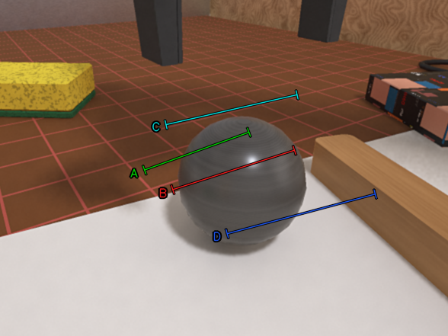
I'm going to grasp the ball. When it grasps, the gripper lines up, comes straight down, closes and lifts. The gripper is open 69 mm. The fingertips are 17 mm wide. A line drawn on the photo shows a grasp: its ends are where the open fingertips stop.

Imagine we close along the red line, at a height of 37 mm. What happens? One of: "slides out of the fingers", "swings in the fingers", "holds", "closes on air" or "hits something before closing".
holds
